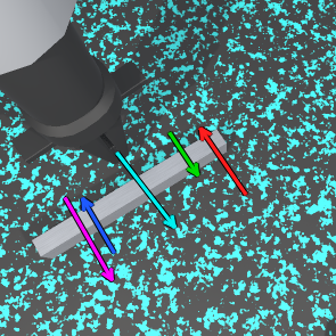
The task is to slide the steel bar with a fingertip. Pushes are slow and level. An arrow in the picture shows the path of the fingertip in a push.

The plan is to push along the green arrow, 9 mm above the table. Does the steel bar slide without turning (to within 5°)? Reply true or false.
false
